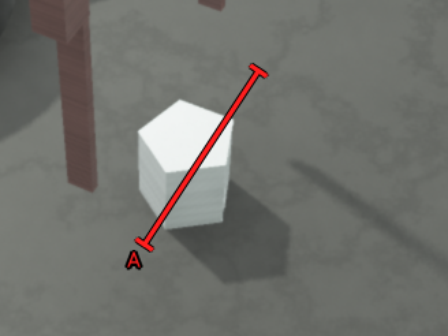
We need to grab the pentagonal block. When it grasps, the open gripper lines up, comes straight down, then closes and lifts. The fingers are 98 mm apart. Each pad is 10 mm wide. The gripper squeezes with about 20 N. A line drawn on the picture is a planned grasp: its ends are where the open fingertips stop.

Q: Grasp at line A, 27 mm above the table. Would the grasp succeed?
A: Yes.
